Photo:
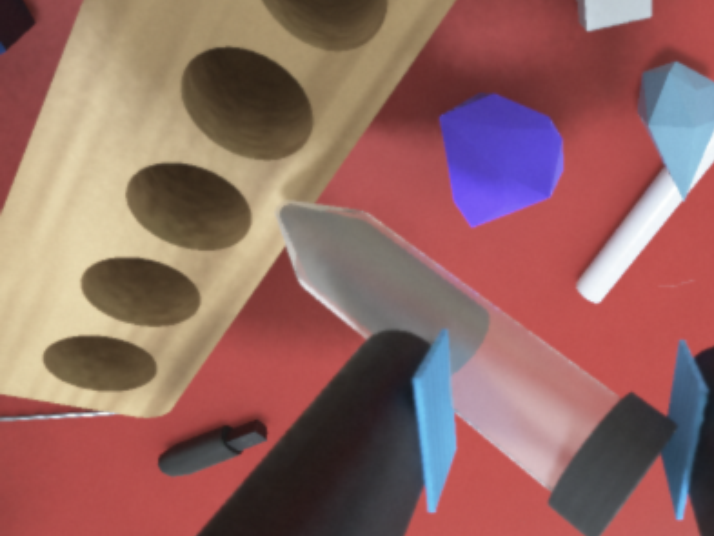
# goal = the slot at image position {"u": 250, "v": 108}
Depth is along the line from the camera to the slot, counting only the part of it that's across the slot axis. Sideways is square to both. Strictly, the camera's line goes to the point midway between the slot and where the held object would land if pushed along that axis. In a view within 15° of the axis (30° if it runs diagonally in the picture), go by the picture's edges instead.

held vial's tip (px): (286, 210)
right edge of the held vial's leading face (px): (297, 210)
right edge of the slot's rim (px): (312, 127)
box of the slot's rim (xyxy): [180, 46, 313, 160]
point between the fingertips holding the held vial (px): (561, 396)
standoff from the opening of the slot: 6 mm
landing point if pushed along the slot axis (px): (287, 196)
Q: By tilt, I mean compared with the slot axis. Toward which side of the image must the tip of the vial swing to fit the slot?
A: Right
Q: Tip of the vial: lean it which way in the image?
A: Right
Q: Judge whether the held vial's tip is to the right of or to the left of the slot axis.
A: right
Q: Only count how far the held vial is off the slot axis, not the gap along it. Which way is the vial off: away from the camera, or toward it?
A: away
